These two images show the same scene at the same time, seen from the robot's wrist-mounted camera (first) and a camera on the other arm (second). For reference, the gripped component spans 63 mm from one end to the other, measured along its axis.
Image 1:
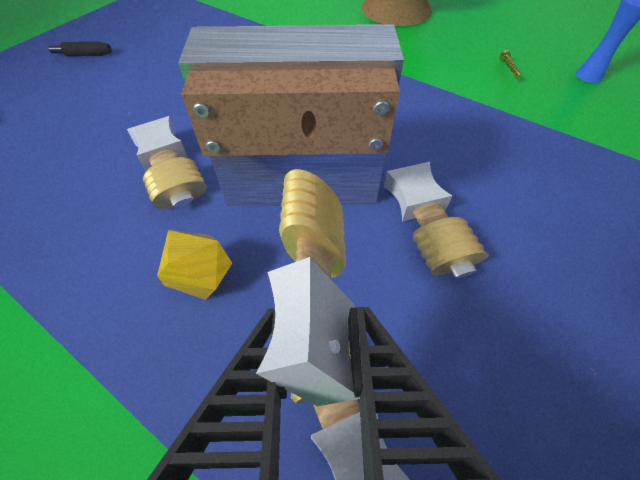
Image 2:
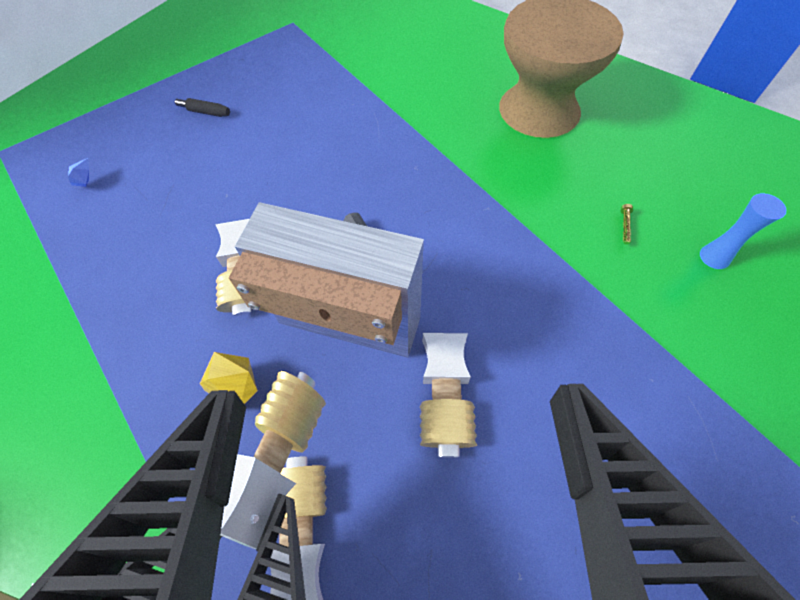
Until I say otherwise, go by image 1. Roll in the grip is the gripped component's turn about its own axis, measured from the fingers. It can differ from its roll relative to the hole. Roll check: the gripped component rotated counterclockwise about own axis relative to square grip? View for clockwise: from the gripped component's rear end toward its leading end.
Yes
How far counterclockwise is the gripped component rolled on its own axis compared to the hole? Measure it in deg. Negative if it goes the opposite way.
29
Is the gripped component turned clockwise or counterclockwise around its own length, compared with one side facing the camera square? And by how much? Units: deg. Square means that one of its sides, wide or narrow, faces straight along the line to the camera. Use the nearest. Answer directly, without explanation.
Counterclockwise, 31 deg
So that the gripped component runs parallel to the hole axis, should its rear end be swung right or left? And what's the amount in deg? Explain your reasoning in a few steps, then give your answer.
Leading end at x=314, y=190
50 mm back along its center line: x=313, y=329
If it were straight, that would be at x=317, y=339
The difference has a component of 3.4 px left
At about 4.09 px/mm, that's 3.4 / 4.09 = 0.8 mm
Its rear end leans asin(0.8 / 50) = 1° that way, so its leading end points right
Answer: Right, 1 deg
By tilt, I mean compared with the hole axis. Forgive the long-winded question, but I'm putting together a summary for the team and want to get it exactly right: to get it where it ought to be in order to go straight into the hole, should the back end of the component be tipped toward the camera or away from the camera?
Away
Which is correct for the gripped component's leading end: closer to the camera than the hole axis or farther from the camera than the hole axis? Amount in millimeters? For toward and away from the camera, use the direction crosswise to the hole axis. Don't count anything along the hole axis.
Farther, 4.9 mm
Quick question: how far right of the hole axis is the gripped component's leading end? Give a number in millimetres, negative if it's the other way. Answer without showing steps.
2.0
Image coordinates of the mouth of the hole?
x=308, y=124
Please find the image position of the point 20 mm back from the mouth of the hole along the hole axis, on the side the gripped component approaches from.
x=308, y=163
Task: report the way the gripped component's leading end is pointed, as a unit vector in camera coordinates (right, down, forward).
[0.00, -0.75, 0.66]
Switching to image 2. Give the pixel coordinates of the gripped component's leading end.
x=308, y=378
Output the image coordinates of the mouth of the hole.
x=325, y=315
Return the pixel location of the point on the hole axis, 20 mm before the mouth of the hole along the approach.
x=308, y=356
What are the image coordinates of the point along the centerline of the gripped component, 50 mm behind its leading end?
x=251, y=499
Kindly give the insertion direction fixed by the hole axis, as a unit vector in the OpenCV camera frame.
[0.28, -0.85, 0.45]
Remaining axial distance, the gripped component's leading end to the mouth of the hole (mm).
27.5 mm
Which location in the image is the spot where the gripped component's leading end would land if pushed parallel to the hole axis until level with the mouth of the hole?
x=330, y=321
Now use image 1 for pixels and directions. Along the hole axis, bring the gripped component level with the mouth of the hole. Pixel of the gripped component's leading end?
x=314, y=135
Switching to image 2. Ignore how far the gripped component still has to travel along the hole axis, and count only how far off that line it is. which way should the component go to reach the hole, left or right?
left
